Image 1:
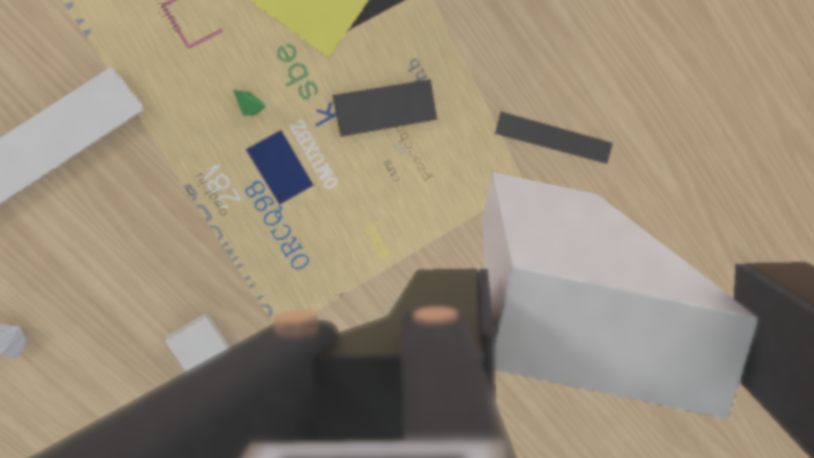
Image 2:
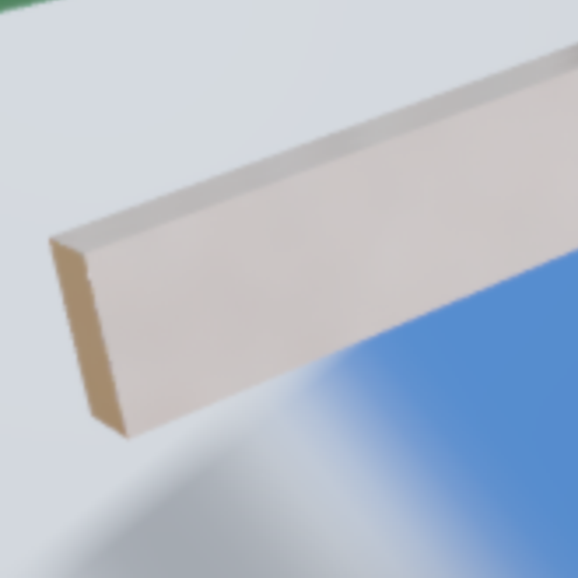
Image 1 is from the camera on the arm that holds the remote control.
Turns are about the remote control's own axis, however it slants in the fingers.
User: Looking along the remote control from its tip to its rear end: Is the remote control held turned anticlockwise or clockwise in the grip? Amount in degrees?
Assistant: Anticlockwise, 13°
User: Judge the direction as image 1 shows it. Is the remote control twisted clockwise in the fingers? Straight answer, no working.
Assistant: Yes
